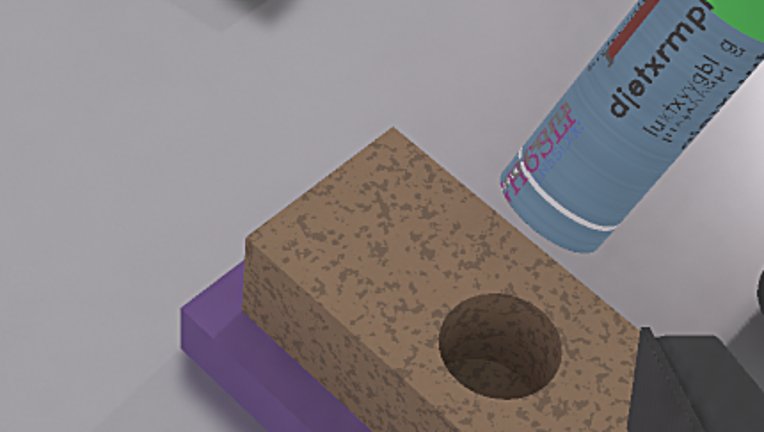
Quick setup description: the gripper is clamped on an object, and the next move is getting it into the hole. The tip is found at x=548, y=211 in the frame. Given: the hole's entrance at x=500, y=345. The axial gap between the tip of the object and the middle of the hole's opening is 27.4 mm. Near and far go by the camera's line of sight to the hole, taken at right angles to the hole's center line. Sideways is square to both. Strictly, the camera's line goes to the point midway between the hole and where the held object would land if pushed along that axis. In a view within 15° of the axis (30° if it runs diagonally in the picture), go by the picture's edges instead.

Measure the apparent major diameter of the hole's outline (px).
125 px

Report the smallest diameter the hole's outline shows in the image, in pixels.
104 px

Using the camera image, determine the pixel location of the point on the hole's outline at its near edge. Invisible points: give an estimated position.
x=482, y=395

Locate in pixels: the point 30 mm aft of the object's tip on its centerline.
x=680, y=54

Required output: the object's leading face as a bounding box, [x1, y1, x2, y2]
[498, 169, 598, 254]

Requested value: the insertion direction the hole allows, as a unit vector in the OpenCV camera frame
[-0.03, 0.47, 0.88]

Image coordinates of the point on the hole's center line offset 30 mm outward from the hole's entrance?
x=536, y=238

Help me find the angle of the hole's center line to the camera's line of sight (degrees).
33°

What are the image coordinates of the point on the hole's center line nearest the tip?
x=533, y=249

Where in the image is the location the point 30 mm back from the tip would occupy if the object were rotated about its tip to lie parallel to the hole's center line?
x=595, y=76

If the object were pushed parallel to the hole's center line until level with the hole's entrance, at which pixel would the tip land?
x=514, y=310

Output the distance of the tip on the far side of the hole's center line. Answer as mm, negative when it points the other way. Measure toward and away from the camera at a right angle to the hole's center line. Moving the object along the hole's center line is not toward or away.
7.5

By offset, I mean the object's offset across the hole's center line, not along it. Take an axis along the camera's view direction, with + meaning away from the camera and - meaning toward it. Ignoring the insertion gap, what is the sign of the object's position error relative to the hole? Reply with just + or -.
+

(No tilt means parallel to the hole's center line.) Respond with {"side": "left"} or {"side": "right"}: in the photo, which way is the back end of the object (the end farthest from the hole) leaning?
{"side": "right"}

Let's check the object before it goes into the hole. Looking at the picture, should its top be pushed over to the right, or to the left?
Left

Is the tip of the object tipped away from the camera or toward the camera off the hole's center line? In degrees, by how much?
Toward, 27°

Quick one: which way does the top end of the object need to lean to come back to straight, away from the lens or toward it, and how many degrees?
Toward the lens, 27°
